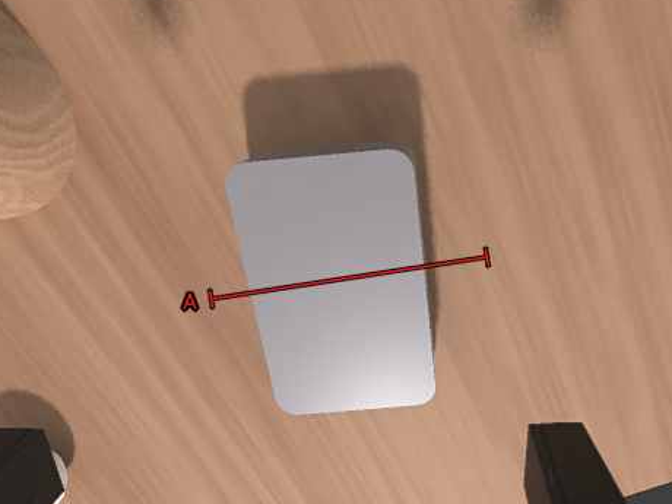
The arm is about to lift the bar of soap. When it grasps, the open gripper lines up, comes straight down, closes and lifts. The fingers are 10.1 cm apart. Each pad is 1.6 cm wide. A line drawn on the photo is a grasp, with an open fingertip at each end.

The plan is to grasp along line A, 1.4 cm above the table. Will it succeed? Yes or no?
Yes
